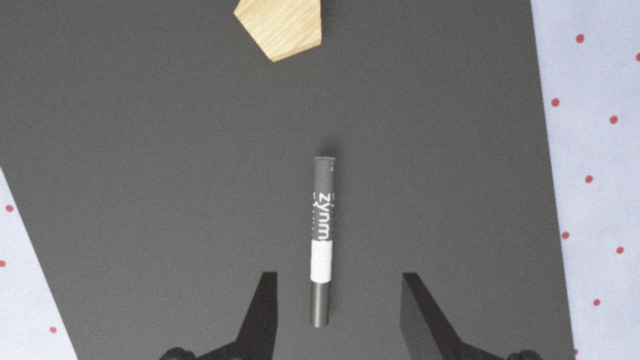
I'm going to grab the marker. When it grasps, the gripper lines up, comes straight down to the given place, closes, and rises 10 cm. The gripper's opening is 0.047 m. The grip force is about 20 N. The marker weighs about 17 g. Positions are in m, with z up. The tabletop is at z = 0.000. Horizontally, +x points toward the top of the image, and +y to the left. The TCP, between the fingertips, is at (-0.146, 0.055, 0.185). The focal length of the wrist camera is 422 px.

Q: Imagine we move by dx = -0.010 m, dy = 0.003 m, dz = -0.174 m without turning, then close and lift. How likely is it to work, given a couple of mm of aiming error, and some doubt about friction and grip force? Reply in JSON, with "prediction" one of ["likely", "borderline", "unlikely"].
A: {"prediction": "borderline"}

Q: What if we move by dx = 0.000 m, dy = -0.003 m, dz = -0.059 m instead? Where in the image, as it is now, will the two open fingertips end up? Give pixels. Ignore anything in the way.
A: (292, 244) and (383, 245)

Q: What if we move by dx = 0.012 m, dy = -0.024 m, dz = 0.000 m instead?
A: (340, 268) and (464, 269)

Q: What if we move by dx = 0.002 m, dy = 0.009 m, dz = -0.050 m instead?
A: (267, 247) and (362, 248)

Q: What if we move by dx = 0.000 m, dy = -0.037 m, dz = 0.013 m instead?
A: (381, 316) and (514, 317)
